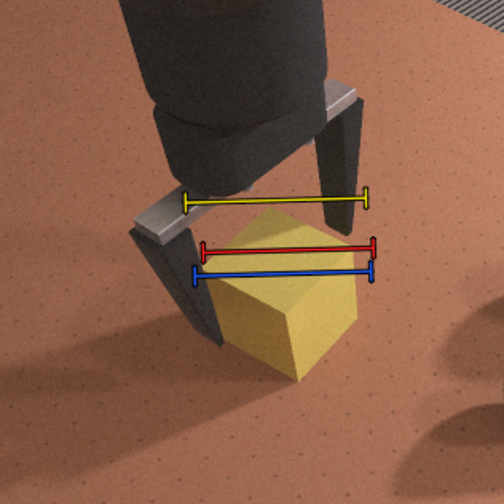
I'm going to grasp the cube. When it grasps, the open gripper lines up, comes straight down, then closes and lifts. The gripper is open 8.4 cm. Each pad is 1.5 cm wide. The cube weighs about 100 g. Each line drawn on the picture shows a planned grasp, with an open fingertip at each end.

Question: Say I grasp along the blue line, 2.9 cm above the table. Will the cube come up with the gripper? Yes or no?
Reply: Yes
